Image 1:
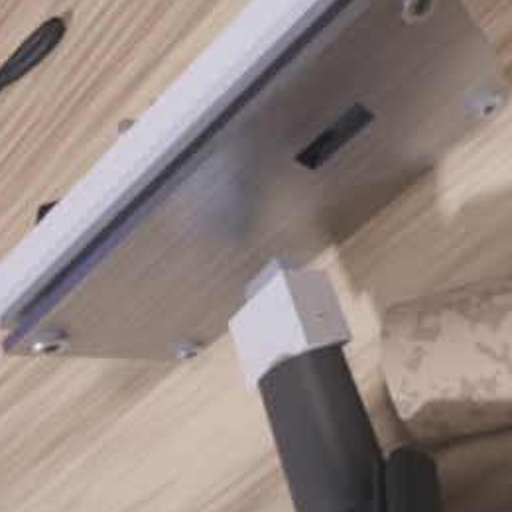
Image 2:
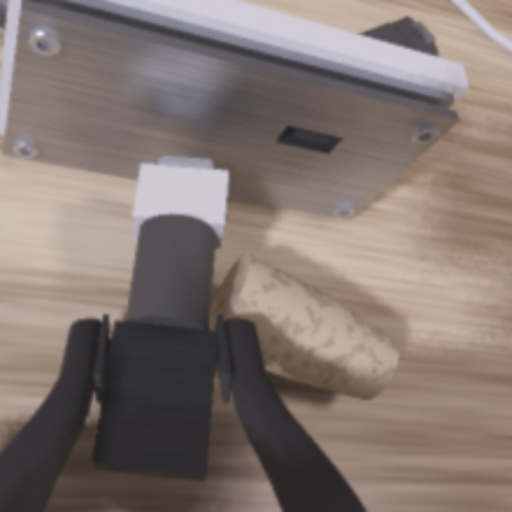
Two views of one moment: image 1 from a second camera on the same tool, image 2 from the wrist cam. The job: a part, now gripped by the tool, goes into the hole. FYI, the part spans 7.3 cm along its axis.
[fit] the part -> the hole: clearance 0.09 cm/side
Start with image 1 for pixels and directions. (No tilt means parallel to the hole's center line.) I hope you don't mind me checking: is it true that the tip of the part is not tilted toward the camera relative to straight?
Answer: No
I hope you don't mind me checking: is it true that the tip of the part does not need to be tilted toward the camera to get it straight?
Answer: Yes
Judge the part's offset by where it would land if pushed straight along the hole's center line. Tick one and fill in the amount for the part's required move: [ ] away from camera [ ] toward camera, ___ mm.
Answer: Toward camera, 19.5 mm
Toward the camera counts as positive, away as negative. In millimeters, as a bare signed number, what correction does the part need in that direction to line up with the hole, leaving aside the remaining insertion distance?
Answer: 19.5
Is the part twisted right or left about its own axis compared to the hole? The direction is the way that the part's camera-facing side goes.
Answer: Left
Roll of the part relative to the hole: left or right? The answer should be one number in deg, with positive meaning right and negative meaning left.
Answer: -18
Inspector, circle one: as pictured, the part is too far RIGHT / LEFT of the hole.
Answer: Left
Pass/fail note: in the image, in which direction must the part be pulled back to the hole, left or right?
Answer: Right
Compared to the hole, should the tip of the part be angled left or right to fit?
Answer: Left.
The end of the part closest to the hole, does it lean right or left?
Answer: It leans right.
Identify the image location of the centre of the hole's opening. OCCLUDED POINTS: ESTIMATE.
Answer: [334, 138]
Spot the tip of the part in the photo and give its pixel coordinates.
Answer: [268, 272]
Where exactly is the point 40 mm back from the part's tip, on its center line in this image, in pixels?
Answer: [340, 483]
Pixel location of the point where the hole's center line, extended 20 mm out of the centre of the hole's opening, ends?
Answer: [389, 224]
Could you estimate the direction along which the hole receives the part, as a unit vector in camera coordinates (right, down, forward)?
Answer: [-0.45, -0.75, 0.49]
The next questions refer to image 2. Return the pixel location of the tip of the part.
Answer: [186, 162]
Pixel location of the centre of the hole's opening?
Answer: [308, 140]
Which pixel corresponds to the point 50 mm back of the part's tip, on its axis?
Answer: [162, 358]
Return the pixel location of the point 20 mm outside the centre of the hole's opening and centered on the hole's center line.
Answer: [317, 210]
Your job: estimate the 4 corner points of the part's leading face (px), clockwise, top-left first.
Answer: [163, 155], [210, 159], [209, 169], [163, 165]
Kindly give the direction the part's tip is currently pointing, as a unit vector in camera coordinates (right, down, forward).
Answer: [0.11, -0.90, 0.43]
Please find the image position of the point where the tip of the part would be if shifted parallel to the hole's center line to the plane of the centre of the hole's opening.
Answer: [186, 140]
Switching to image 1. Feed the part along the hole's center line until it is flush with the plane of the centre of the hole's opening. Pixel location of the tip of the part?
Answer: [256, 246]
